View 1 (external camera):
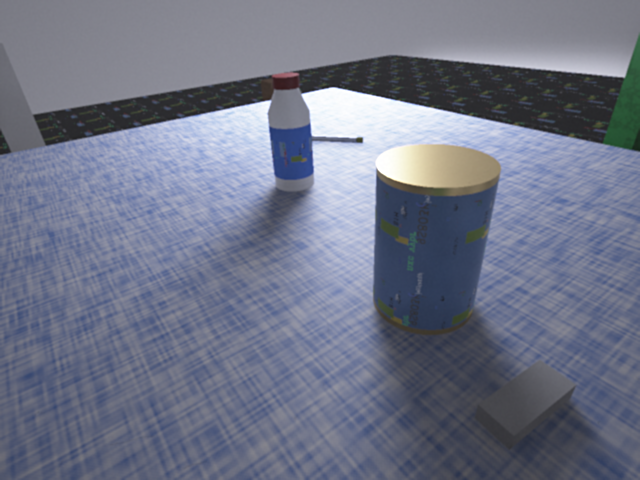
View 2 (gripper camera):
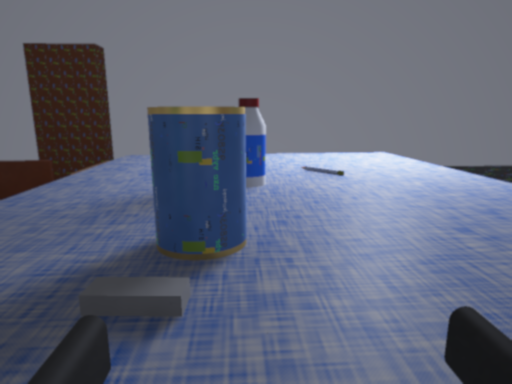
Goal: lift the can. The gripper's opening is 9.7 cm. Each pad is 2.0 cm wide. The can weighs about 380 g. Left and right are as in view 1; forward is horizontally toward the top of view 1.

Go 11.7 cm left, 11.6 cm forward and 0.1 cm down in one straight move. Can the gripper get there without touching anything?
Yes.
